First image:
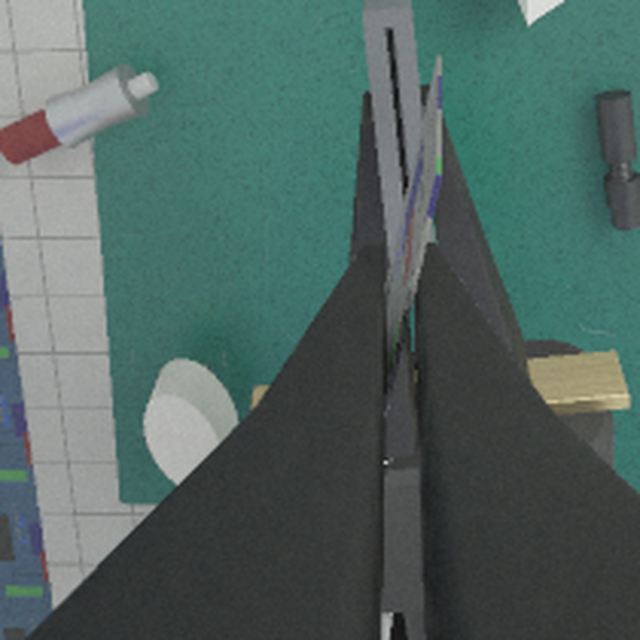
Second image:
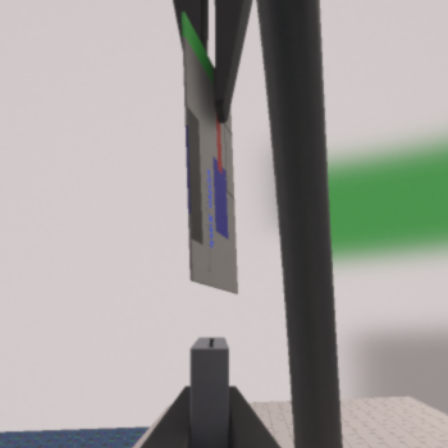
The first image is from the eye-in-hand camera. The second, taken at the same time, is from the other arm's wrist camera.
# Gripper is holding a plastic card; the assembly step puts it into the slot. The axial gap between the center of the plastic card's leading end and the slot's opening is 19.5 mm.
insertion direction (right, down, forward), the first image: [0.00, -0.25, 0.97]
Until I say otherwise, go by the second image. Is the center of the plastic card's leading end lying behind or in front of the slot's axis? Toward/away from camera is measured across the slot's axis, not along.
in front
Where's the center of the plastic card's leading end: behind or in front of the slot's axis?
in front
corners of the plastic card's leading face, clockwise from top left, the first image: (436, 61), (440, 62), (390, 280), (387, 279)
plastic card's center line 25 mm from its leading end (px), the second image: (215, 220)
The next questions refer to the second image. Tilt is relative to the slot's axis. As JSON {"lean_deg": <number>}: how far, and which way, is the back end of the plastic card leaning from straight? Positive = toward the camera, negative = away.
{"lean_deg": -2}
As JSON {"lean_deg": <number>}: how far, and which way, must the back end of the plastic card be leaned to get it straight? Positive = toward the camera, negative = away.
{"lean_deg": 2}
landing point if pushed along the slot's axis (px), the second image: (217, 342)
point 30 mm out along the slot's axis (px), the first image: (401, 184)
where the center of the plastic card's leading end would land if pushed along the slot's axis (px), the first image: (411, 146)
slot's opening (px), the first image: (400, 141)
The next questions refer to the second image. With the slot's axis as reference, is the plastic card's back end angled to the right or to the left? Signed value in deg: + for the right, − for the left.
-2
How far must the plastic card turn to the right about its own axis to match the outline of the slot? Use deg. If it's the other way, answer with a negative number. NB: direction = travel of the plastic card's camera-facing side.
18
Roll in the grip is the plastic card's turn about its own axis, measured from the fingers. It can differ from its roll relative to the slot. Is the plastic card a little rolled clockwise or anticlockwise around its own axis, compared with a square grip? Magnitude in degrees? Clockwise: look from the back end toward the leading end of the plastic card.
clockwise, 13°
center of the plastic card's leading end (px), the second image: (218, 288)
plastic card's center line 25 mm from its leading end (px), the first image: (409, 211)
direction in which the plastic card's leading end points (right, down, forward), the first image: [0.05, -0.22, 0.98]
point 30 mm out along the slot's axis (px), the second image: (211, 260)
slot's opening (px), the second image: (211, 341)
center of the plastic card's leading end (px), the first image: (412, 173)
